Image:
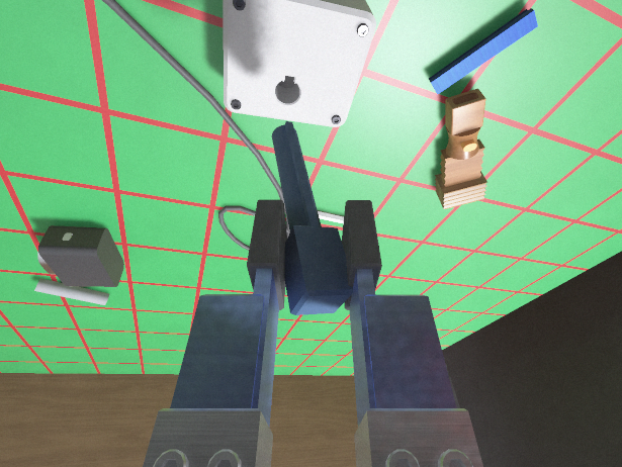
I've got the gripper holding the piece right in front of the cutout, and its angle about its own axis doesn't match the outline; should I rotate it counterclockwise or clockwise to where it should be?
Rotate it 7° counterclockwise.
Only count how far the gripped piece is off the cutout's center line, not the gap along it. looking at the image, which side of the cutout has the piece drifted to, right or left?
left
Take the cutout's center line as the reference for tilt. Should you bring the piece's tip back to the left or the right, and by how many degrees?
The right, 7°
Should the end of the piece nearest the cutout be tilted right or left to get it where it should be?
right
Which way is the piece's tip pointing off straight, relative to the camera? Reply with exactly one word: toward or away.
toward
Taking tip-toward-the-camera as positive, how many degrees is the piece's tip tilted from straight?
3 degrees
